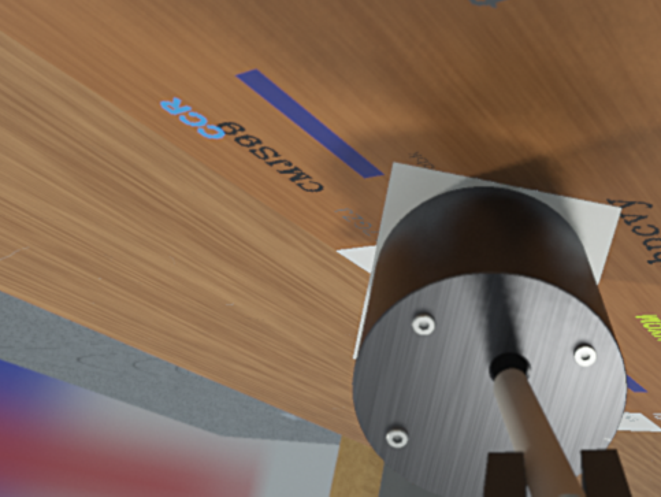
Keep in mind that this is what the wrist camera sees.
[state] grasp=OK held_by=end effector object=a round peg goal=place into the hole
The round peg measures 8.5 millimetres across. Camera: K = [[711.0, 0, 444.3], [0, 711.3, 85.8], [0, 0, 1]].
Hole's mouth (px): (510, 370)
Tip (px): (511, 387)
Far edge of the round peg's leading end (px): (514, 405)
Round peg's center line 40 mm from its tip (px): (552, 484)
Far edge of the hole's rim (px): (511, 385)
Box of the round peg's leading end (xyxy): [493, 369, 529, 406]
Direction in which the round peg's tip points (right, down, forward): [-0.08, 0.00, 1.00]
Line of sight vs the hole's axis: 38°
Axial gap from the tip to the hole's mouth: 3.8 mm
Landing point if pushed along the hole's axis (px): (510, 376)
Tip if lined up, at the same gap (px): (511, 381)

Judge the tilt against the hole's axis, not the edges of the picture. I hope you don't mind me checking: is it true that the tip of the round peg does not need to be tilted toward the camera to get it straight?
No

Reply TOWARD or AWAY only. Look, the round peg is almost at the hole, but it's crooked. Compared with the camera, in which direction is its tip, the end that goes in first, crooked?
AWAY

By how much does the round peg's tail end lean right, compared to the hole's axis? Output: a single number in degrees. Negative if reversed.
+8

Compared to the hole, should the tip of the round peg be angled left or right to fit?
Right.

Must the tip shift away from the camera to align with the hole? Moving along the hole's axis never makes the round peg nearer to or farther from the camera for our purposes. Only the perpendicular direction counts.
No

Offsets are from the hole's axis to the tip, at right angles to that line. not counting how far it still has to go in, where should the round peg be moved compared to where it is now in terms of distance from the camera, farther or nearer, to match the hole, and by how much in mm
nearer, 1.7 mm
